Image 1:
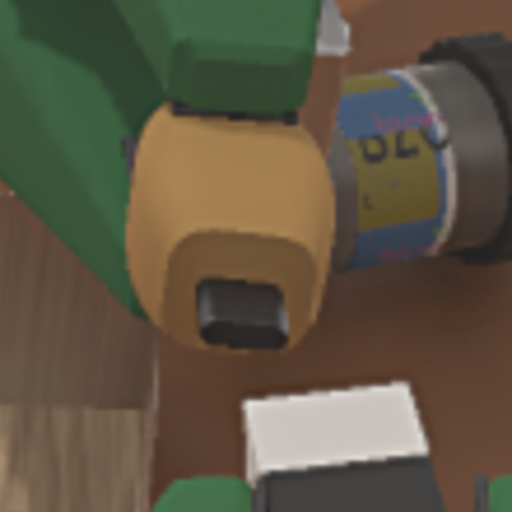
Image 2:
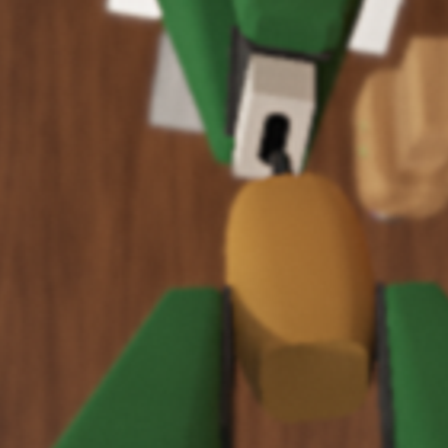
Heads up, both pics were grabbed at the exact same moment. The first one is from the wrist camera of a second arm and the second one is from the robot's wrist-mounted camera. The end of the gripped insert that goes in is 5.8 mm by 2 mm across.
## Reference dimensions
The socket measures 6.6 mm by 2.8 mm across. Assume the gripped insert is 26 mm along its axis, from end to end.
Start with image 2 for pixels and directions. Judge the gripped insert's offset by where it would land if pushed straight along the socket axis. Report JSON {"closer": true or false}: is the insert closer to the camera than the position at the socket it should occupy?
{"closer": true}

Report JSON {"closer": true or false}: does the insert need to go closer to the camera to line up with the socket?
{"closer": false}

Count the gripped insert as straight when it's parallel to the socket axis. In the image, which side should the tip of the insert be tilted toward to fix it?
Right

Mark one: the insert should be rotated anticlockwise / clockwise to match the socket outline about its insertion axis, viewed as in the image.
clockwise

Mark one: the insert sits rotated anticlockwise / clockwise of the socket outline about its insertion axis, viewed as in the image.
anticlockwise

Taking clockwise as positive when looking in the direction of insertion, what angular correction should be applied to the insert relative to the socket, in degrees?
11.4°

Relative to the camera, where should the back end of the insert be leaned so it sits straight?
Toward the camera

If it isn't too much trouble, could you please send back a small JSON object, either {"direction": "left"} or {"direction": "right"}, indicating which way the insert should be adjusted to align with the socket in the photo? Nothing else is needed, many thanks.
{"direction": "left"}

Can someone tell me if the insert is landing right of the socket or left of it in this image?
It's landing right of it.

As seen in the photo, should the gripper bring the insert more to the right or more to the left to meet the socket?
It should bring it more to the left.
